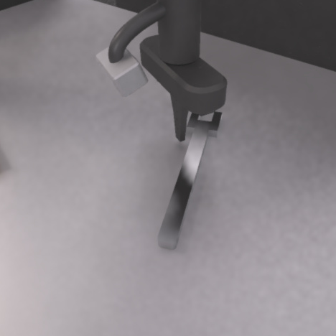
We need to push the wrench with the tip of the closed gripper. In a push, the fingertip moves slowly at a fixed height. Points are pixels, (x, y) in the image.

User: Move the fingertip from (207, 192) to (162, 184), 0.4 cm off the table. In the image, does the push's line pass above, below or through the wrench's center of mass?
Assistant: Below it

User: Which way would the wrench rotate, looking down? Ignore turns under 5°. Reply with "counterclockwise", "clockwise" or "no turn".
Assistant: clockwise
